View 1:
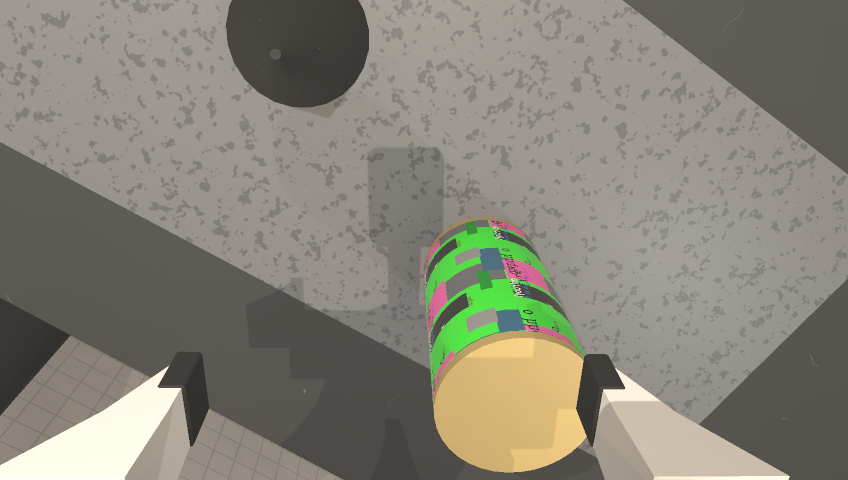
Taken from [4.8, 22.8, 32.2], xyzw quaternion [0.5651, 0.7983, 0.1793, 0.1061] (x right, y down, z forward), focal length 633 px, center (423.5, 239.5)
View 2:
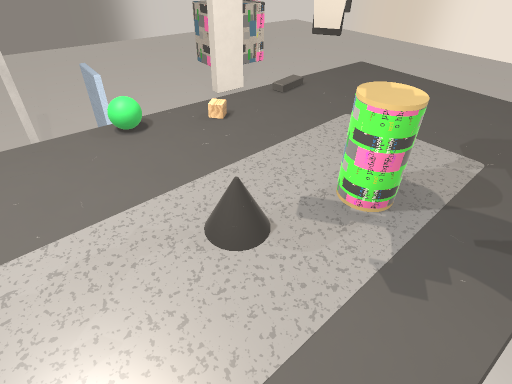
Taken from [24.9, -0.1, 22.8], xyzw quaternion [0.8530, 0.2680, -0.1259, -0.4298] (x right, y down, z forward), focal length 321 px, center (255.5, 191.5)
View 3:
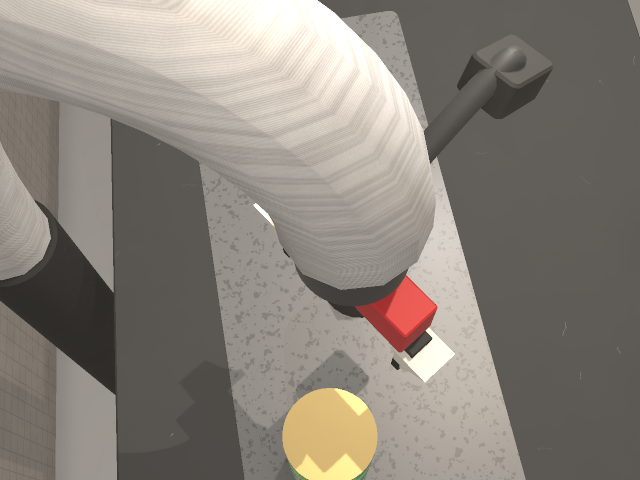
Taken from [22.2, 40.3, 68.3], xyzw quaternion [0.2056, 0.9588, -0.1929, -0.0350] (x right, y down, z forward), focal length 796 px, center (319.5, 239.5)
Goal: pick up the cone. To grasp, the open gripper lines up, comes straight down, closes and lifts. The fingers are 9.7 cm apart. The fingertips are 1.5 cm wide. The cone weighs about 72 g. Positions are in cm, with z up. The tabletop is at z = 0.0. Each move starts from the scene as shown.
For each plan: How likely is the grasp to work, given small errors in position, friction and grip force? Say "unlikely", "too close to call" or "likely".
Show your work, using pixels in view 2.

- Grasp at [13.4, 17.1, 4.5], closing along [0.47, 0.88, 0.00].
Open fingertips: [201, 235] and [302, 202]
Their height above the table: 4.5 cm
Way in: clear.
Between the pads: nothing. They close 2.4 cm to the side of it.
Answer: unlikely

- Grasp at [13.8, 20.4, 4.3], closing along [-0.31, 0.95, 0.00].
Open fingertips: [266, 237] and [290, 174]
Their height above the table: 4.3 cm
Way in: clear.
Between the pads: nothing. They close 2.3 cm to the side of it.
Answer: unlikely
